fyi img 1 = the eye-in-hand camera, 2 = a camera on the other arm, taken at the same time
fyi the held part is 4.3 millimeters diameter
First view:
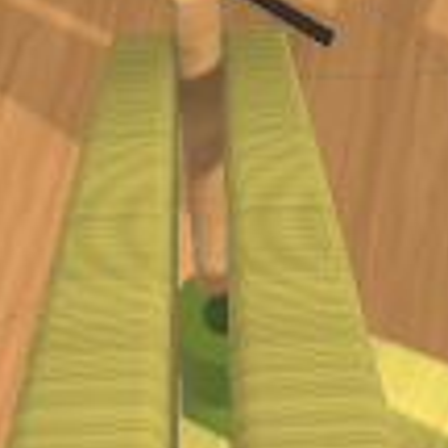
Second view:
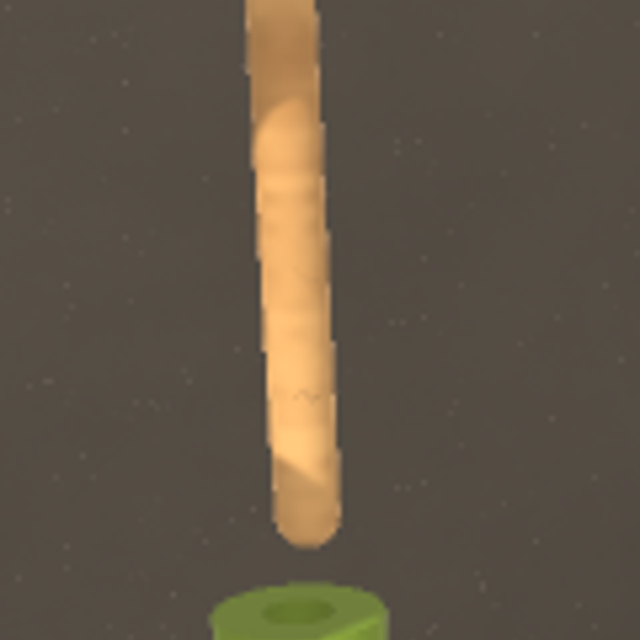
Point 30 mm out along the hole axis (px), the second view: (273, 155)
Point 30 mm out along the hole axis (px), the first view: (214, 174)
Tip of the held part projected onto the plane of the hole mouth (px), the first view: (218, 301)
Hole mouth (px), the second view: (298, 612)

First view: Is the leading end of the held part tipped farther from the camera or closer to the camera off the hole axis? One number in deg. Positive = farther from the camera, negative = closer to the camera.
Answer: 0

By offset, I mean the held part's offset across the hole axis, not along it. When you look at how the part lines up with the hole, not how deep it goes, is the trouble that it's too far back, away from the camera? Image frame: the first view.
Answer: Yes
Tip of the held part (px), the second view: (309, 545)
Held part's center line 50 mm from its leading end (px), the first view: (195, 23)
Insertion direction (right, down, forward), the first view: [0.05, 0.58, 0.82]
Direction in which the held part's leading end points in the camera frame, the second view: [0.05, 0.93, 0.35]

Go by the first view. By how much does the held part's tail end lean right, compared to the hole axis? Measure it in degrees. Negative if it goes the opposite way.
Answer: 0
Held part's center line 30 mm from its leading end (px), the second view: (284, 84)
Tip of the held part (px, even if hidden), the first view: (217, 284)
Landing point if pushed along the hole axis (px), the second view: (312, 605)
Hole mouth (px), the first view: (225, 313)
